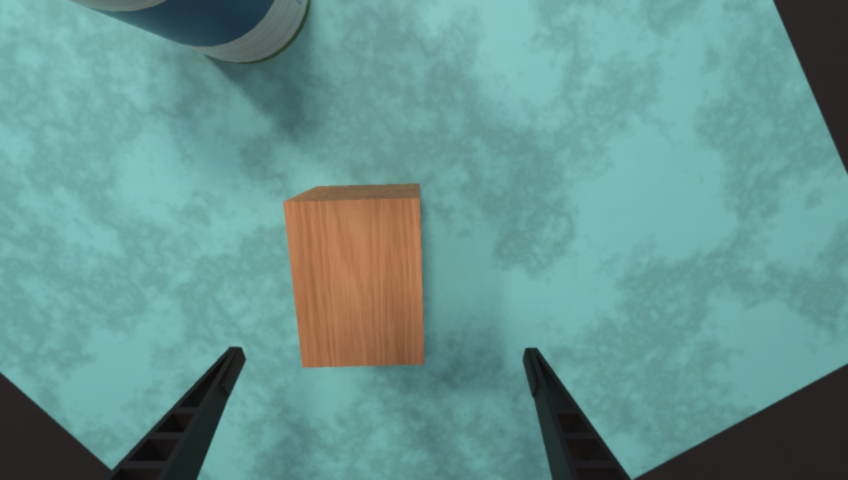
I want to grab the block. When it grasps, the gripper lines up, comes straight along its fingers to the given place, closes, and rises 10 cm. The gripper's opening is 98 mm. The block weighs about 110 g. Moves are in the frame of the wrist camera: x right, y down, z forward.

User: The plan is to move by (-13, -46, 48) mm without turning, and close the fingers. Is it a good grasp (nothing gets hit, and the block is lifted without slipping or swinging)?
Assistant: Yes.

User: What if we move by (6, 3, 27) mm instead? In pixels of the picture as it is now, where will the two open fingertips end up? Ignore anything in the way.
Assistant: (289, 341) and (522, 342)

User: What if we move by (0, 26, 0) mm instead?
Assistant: (243, 426) and (522, 426)
